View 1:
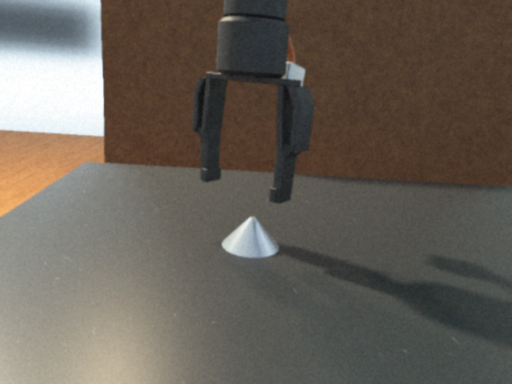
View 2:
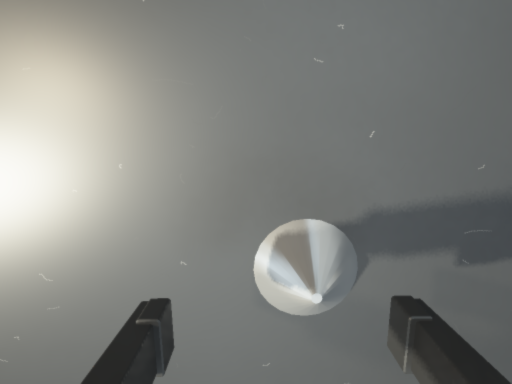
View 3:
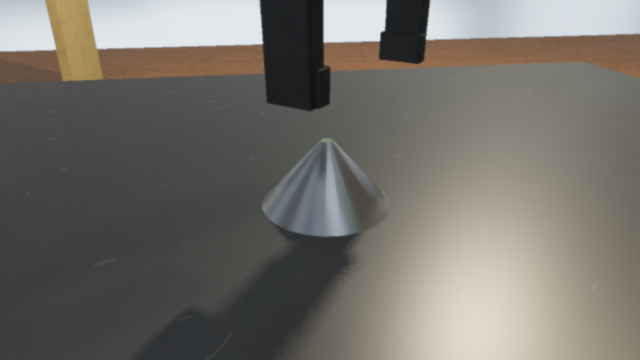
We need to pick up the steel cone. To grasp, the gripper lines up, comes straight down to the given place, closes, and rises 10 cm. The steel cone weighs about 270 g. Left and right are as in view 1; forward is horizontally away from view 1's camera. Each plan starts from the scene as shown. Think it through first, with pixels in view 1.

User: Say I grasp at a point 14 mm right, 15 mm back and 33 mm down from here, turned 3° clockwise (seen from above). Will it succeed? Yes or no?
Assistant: Open fingertips: (224, 213) and (285, 236)
Their height above the table: 24 mm
Way in: clear.
The fingers overlap it by 8 mm from their tips.
They meet a corner or a slope.
That's too steep for friction to hold.
Answer: No

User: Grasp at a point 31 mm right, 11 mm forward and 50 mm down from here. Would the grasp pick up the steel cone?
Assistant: Open fingertips: (238, 220) and (299, 242)
Their height above the table: 8 mm
Way in: clear.
The fingers overlap it by 2 mm from their tips.
They only catch its edge, so the first finger pushes it aside.
Answer: No
